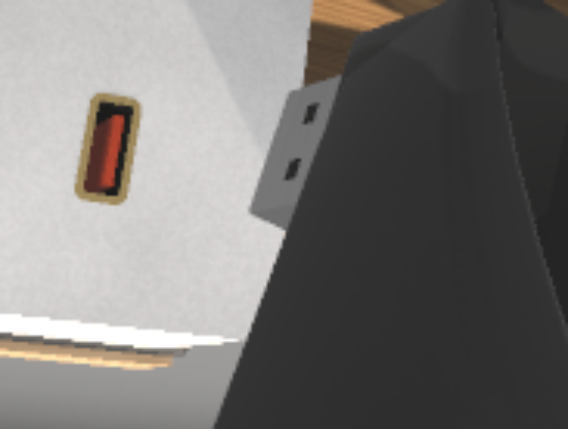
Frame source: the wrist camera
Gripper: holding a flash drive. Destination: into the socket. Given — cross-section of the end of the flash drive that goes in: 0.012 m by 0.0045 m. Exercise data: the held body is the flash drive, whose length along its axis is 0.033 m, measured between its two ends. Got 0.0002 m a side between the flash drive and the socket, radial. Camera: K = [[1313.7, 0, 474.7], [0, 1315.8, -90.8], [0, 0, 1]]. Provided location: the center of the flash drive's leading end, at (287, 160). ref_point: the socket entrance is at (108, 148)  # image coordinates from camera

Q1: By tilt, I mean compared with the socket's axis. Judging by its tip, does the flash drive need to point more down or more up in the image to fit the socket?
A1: down

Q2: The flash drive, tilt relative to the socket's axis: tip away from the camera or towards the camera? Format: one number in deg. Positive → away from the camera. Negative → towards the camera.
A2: -8.3

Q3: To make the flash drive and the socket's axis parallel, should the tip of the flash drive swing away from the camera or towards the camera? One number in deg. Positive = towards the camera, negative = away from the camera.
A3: -8.3

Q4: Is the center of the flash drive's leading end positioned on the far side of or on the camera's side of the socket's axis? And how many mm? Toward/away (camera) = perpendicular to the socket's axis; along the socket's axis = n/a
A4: 6.7 mm to the camera's side

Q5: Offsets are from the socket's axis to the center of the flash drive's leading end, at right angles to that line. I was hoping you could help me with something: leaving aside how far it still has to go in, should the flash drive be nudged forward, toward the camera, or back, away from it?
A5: back

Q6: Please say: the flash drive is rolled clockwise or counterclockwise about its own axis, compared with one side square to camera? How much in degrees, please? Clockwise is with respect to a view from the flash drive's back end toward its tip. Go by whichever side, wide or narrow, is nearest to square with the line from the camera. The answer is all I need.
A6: 35.5° clockwise

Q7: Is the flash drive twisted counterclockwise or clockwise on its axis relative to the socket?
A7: clockwise
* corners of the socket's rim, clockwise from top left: (98, 100), (134, 106), (118, 197), (82, 191)
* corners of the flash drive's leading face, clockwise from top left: (287, 90), (326, 111), (287, 232), (246, 213)
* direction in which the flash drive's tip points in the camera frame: [-0.64, 0.27, 0.72]
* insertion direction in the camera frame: [-0.50, 0.30, 0.81]
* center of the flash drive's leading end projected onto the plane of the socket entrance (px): (91, 234)
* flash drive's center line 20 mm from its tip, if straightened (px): (385, 122)
